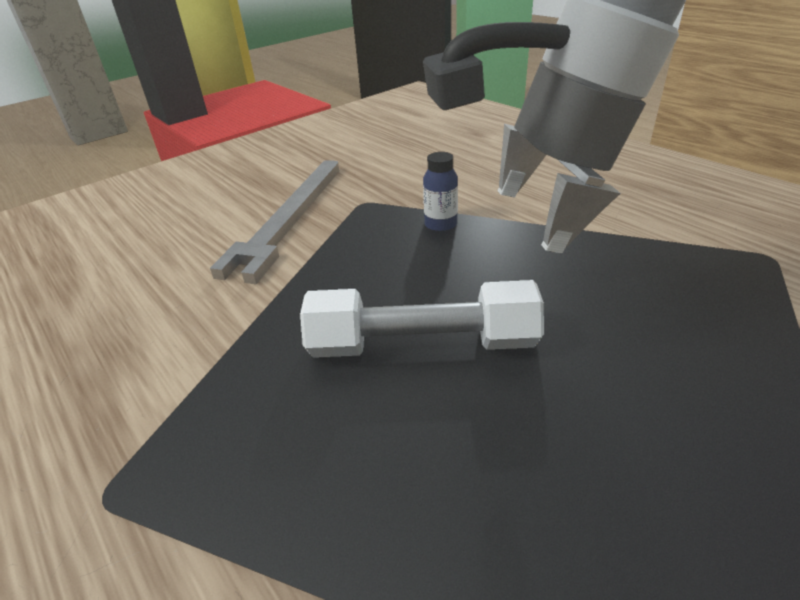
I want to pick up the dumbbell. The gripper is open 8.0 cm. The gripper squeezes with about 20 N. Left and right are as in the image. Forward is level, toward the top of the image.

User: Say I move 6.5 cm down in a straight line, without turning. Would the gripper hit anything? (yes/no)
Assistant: yes
